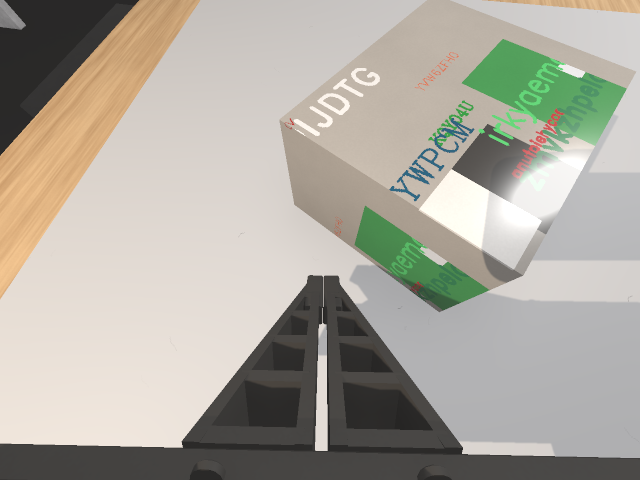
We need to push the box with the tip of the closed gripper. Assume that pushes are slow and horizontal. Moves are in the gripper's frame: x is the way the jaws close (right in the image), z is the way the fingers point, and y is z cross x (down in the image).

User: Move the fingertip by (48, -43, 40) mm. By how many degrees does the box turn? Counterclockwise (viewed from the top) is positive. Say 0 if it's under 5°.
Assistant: 0

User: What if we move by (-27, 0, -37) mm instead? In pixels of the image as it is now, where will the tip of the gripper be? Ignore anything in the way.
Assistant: (241, 336)

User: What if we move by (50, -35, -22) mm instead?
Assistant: (473, 222)
